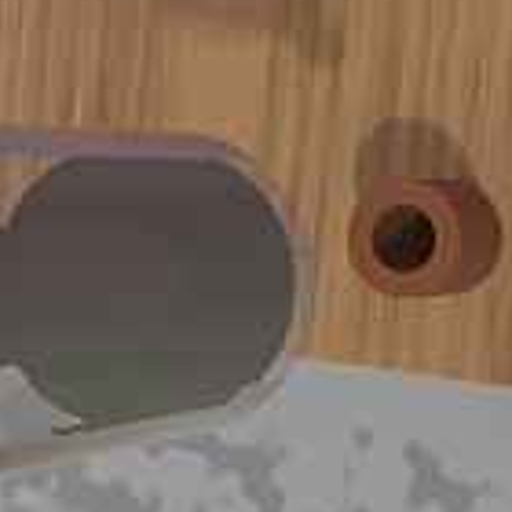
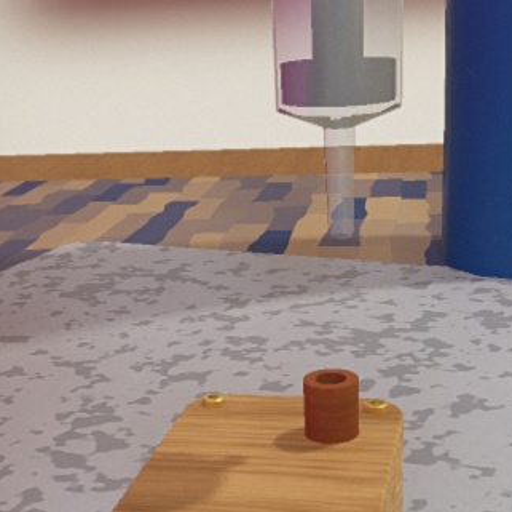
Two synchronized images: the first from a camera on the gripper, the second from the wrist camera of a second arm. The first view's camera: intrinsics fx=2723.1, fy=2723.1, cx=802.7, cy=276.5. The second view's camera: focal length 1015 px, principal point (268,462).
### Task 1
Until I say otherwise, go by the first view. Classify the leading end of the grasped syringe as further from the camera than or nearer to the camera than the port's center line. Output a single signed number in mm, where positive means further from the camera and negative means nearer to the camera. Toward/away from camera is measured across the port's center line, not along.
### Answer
-1.0
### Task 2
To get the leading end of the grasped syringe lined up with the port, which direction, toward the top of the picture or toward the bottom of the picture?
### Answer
up
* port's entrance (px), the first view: (403,238)
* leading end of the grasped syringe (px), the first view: (293,274)
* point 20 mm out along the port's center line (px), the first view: (309,242)
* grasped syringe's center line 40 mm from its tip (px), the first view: (36,294)
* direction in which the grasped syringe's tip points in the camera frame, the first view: [0.21, -0.03, 0.98]
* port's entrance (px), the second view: (330,378)
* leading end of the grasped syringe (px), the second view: (340,236)
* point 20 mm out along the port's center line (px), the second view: (328,270)
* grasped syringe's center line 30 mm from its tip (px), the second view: (337,48)
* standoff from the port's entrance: 25.7 mm
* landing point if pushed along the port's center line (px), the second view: (343,376)
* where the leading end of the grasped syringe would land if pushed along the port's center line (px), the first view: (416,265)
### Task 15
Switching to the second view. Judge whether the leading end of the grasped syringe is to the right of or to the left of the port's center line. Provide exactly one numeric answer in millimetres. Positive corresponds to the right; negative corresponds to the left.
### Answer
+2.3
